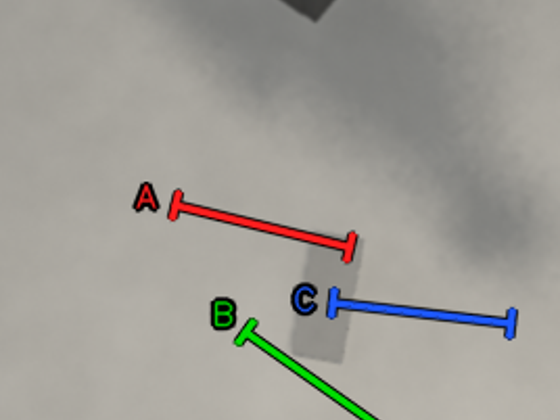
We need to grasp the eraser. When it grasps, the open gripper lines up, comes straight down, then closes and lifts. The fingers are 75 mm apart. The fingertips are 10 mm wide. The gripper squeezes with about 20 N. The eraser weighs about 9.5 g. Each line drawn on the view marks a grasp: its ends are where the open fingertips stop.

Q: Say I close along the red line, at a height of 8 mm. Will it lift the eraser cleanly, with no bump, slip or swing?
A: No.
